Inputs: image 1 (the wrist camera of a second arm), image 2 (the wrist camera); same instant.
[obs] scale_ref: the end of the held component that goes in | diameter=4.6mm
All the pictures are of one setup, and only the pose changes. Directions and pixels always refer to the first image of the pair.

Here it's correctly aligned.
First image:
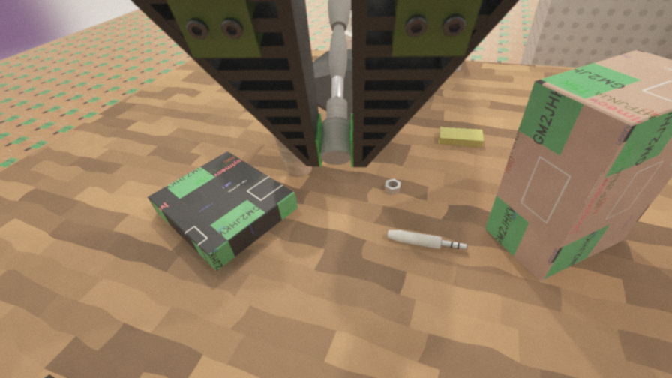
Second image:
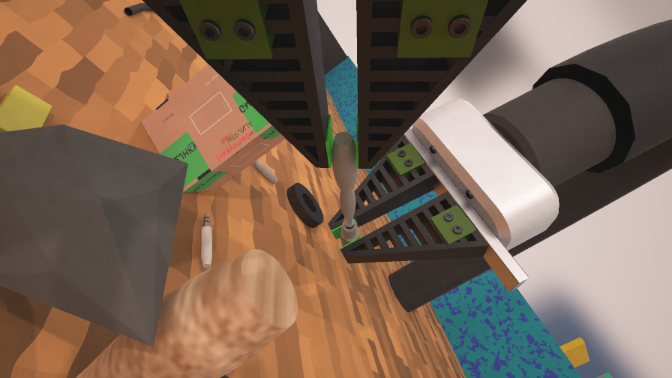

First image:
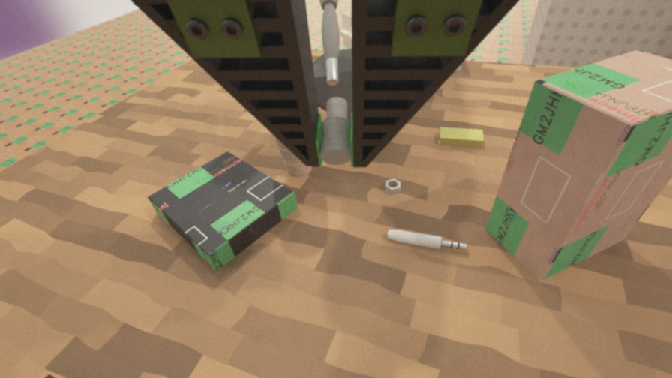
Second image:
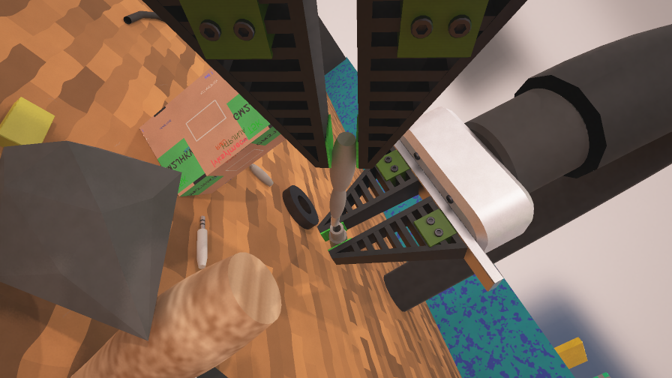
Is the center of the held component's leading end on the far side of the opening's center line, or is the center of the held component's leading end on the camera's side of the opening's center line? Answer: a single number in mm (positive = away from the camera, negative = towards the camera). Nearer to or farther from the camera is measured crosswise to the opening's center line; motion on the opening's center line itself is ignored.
1
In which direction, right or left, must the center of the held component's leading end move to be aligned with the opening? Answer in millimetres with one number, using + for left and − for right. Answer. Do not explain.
-2
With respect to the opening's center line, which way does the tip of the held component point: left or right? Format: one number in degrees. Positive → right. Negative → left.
4
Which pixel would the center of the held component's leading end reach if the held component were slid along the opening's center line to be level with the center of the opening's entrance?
[332, 105]

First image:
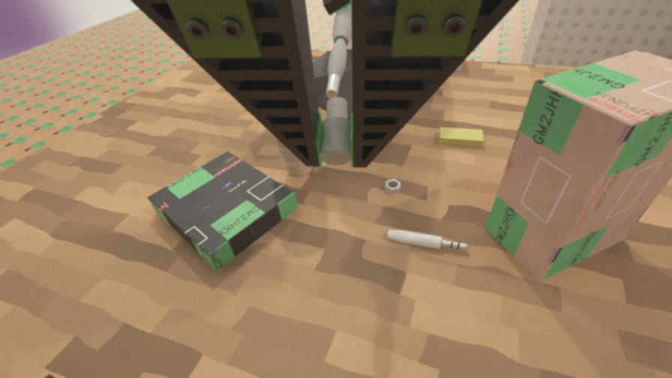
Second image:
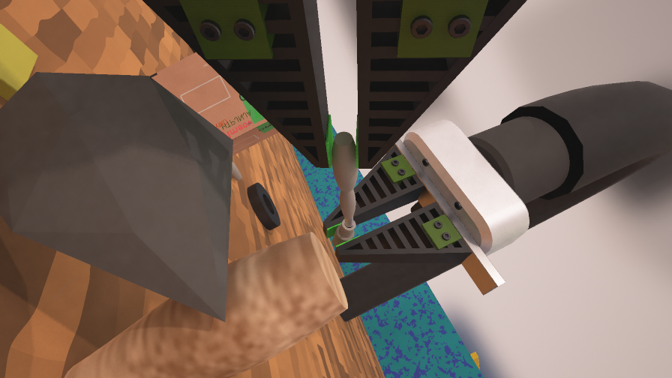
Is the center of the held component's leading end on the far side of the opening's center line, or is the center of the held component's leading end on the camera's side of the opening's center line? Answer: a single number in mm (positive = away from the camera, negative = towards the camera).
3
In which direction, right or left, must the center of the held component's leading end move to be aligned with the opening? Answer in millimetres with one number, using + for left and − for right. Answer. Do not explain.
-2
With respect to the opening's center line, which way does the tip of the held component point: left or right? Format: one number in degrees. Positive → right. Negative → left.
-5
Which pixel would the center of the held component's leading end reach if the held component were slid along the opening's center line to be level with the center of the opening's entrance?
[331, 107]
